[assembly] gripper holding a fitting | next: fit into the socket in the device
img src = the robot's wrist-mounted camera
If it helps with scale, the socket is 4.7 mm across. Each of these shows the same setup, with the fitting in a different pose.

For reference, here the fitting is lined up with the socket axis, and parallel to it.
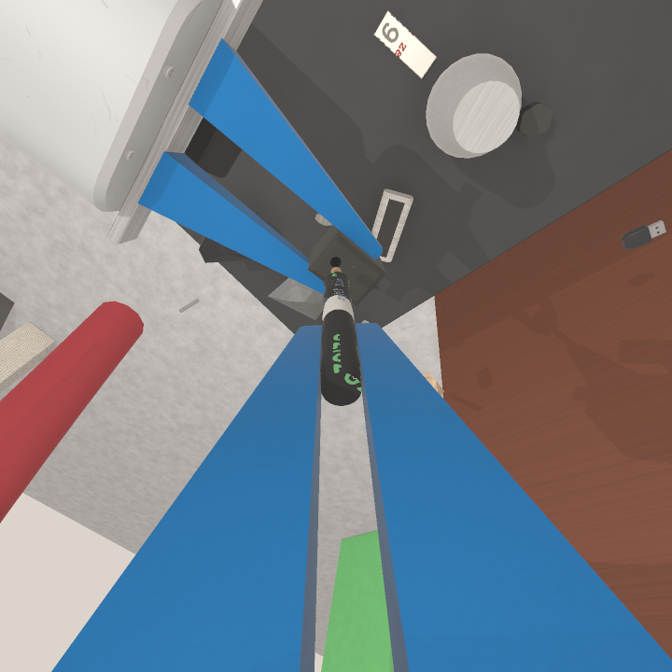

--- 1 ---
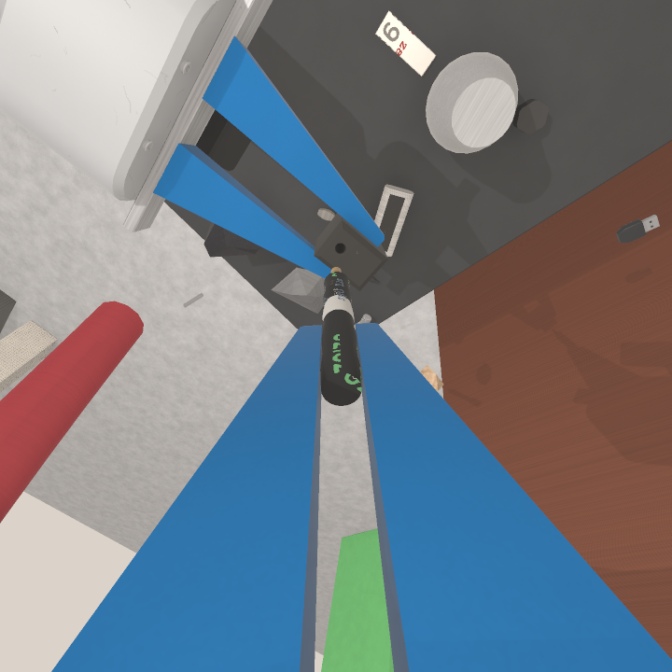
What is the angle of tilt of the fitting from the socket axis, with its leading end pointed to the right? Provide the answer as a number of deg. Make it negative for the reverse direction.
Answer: 0.0
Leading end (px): x=336, y=271

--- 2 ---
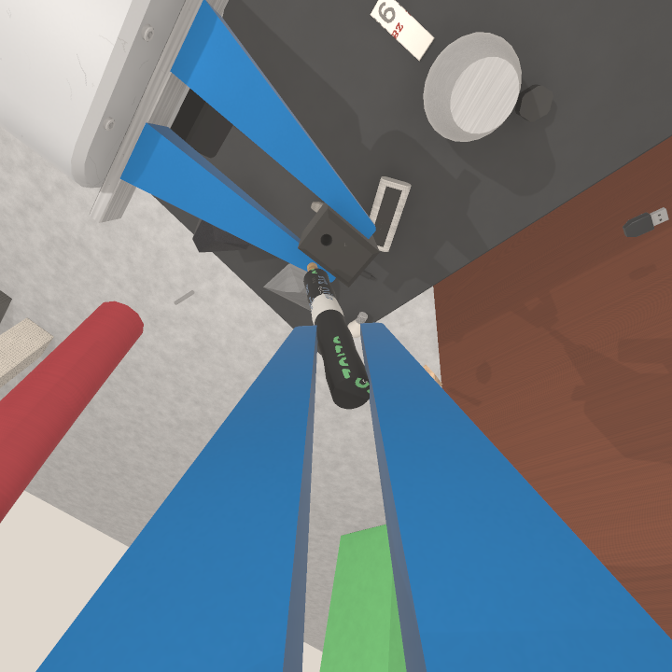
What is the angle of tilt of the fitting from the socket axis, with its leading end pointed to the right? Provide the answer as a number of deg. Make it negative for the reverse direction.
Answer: -8.7
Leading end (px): x=312, y=267

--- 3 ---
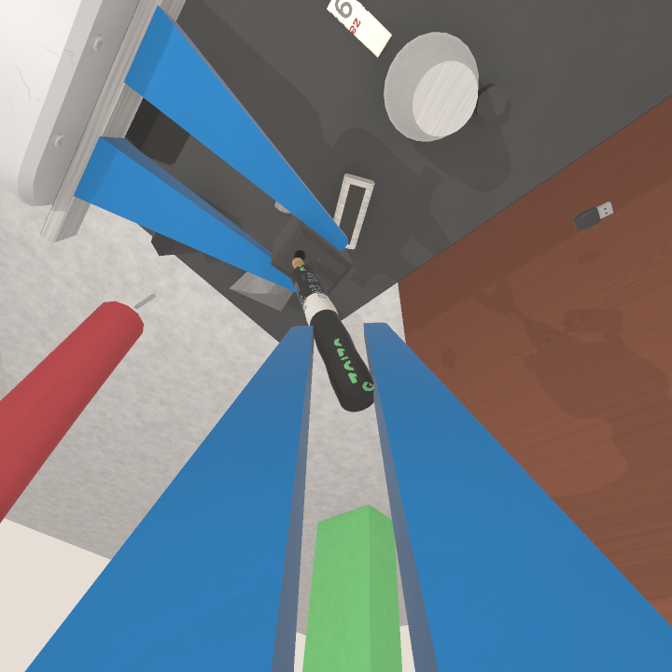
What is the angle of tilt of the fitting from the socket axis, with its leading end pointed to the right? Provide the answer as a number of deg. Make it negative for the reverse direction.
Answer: -7.8
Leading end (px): x=297, y=262

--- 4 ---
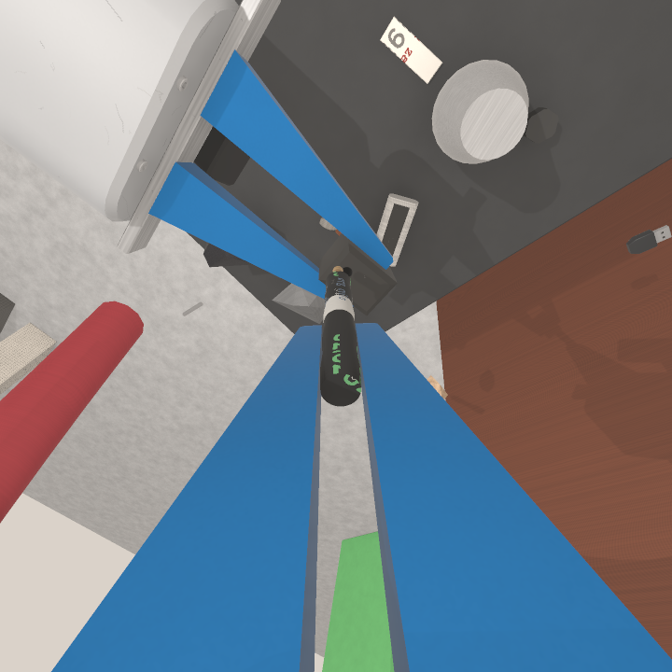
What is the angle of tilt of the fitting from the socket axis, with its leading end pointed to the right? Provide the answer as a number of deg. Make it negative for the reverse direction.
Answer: 0.7
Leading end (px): x=337, y=270

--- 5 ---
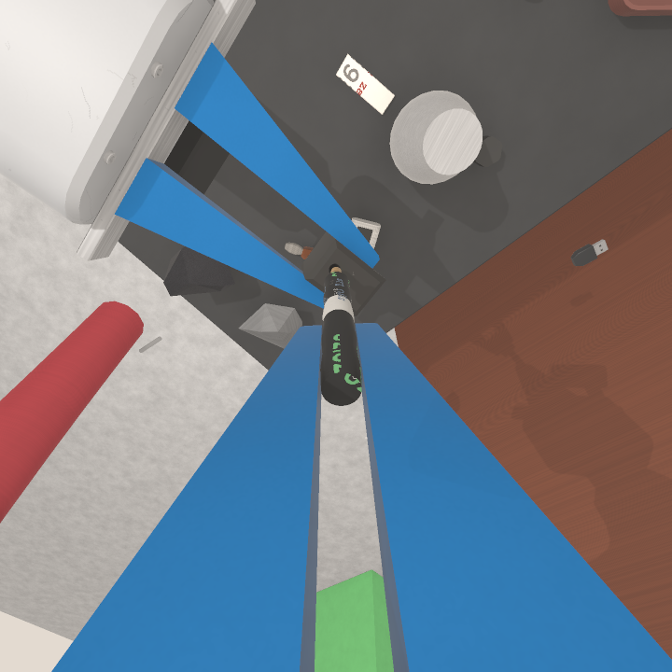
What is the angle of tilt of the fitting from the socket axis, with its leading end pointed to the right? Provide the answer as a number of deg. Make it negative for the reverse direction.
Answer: 7.4
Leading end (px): x=336, y=271

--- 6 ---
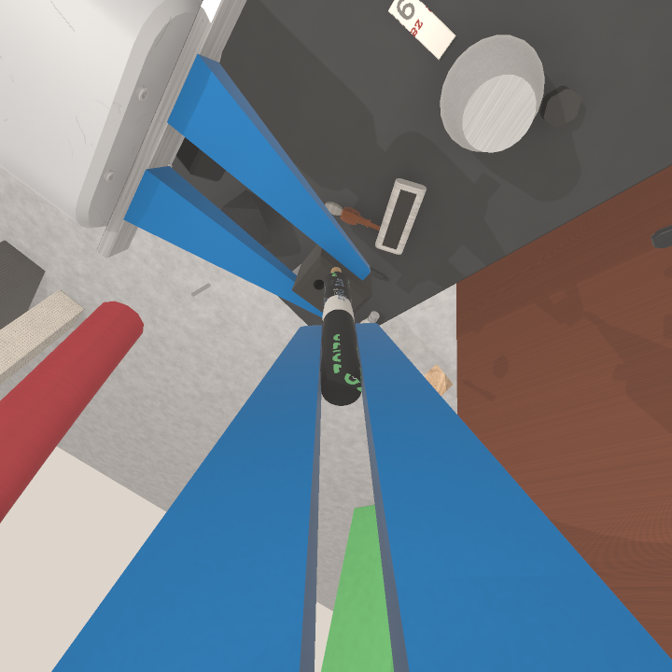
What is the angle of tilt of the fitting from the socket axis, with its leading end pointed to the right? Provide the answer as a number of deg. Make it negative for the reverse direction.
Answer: -3.1
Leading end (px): x=336, y=271

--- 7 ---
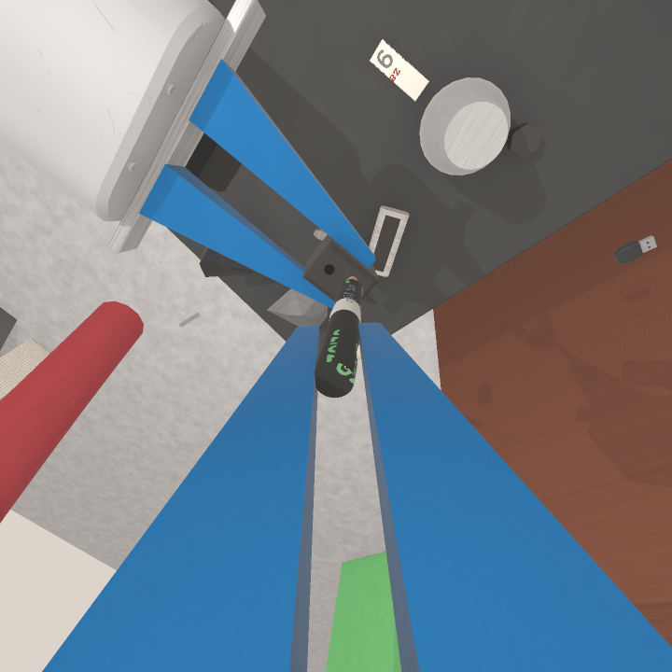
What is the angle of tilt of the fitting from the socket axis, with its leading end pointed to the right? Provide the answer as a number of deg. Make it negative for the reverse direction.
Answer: 5.9
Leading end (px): x=352, y=281
